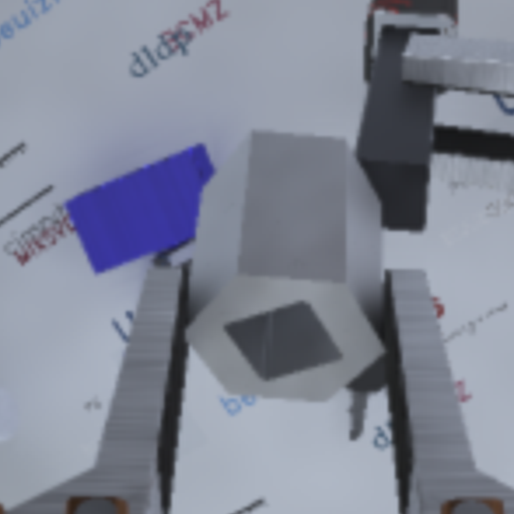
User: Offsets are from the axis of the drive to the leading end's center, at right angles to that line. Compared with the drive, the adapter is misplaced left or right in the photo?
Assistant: Left
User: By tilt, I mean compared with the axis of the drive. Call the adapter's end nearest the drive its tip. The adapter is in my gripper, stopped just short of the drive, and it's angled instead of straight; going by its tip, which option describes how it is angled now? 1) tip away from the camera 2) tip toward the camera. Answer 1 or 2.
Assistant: 2
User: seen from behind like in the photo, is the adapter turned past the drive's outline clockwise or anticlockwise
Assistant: anticlockwise
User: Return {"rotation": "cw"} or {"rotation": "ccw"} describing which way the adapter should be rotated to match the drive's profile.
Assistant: {"rotation": "cw"}
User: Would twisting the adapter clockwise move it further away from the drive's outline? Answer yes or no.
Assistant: No
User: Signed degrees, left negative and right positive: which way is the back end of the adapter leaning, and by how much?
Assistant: +7.9°
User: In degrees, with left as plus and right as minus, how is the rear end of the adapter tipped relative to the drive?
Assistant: -7.9°
